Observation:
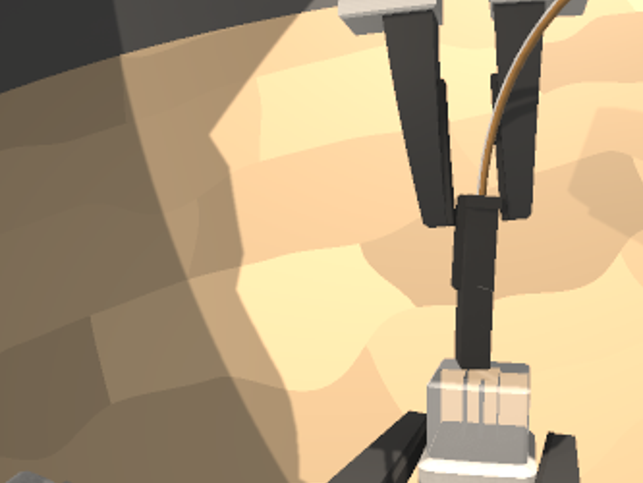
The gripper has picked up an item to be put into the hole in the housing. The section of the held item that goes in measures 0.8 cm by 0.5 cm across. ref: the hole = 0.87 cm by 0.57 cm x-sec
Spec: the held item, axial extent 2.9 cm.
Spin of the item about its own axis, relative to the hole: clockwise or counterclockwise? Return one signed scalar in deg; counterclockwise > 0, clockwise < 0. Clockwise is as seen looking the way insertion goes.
+14
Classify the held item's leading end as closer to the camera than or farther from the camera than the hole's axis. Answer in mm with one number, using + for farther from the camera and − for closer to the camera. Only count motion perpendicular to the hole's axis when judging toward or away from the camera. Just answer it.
+1
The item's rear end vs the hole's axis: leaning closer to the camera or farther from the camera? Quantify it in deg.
0 degrees
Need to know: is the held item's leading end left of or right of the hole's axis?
Left
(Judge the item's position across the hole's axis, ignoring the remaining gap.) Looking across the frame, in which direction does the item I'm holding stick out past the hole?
To the left.
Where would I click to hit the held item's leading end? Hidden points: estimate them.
(471, 364)
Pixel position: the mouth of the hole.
(482, 373)
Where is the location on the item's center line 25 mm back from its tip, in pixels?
(479, 217)
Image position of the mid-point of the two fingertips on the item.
(478, 223)
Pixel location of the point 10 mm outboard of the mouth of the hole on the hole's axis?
(484, 315)
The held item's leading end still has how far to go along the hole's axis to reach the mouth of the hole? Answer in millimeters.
1 mm
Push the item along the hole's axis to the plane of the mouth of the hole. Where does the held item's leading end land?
(471, 372)
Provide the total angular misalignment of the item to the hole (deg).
0 degrees
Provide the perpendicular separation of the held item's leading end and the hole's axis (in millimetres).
2 mm
